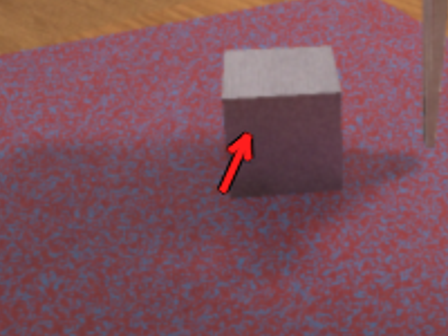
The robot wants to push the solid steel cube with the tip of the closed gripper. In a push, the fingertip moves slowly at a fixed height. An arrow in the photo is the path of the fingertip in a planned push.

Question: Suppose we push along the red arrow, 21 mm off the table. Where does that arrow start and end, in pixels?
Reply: From (223, 189) to (247, 137)

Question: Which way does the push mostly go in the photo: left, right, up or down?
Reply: up

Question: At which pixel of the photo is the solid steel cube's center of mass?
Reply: (282, 119)

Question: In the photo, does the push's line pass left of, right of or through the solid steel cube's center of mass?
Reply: Left of it

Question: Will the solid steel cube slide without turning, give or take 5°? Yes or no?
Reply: No
